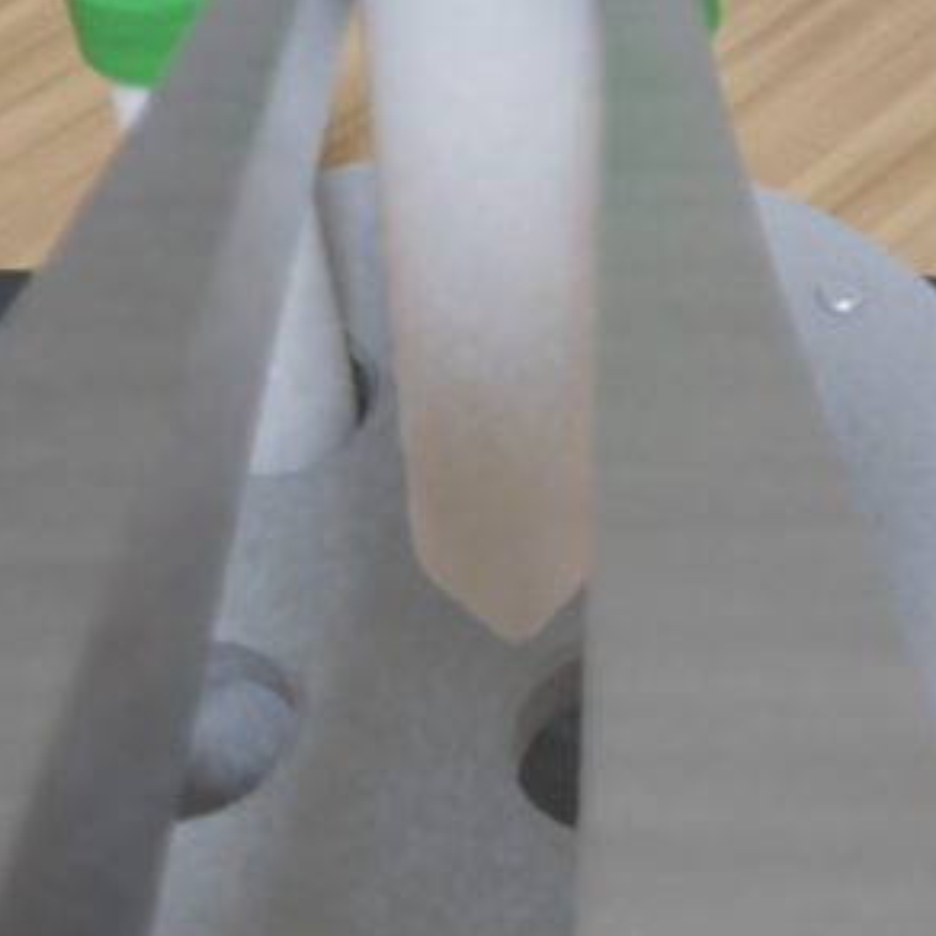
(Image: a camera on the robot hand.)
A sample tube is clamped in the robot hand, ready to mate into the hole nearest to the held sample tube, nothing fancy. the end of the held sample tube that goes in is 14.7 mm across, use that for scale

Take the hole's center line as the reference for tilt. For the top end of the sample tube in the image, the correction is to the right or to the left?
left
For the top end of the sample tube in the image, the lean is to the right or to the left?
right
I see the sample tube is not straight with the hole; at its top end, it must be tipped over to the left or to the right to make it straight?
It must be tipped to the left.
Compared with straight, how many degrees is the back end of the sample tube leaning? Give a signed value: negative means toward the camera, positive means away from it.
-7°
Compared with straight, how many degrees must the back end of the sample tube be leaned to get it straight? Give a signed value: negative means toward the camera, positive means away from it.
+7°
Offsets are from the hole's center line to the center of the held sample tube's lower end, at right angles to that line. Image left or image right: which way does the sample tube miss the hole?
Image left
